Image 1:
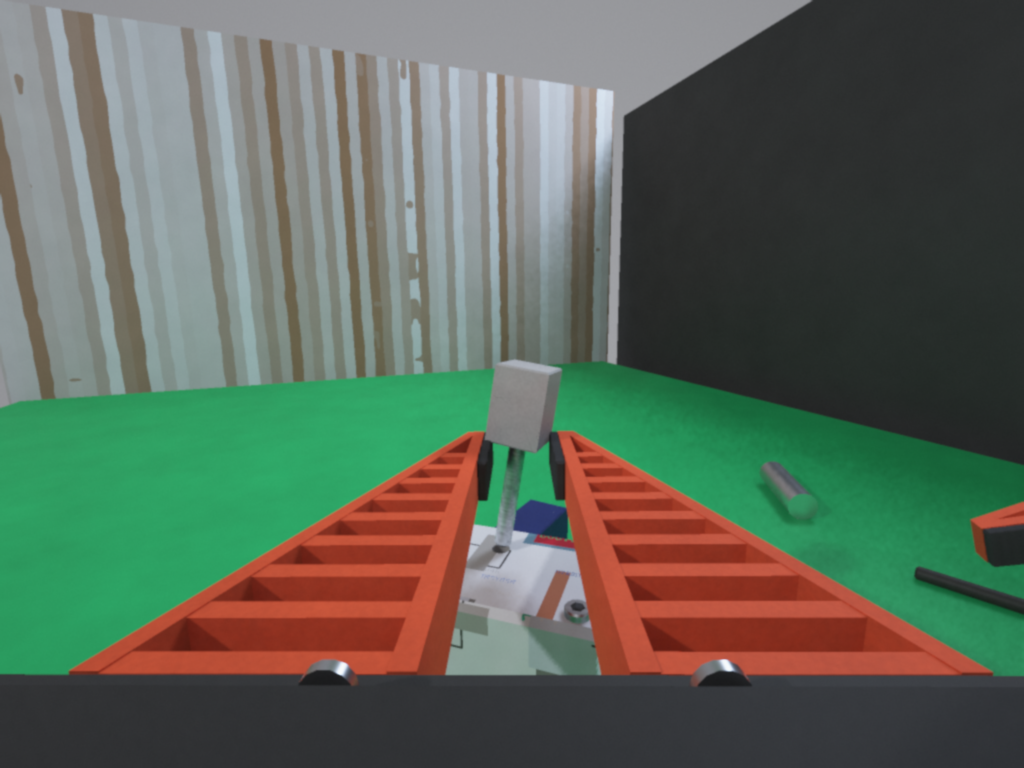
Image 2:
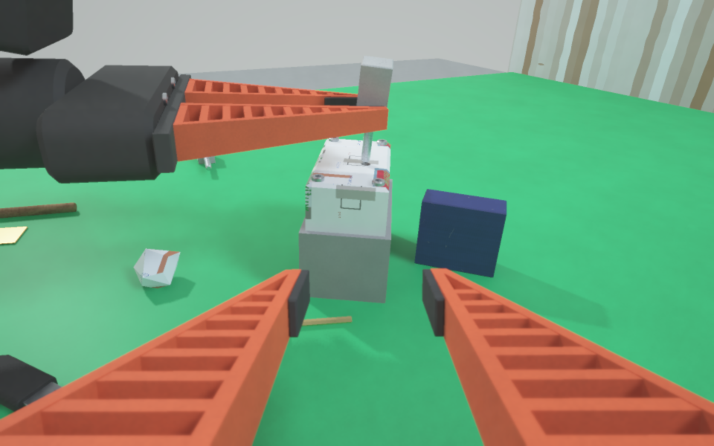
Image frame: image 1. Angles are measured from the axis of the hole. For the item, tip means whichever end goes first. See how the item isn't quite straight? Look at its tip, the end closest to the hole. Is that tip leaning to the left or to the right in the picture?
Left
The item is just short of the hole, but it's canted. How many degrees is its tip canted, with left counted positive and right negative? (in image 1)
+9.2°
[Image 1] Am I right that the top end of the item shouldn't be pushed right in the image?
Yes
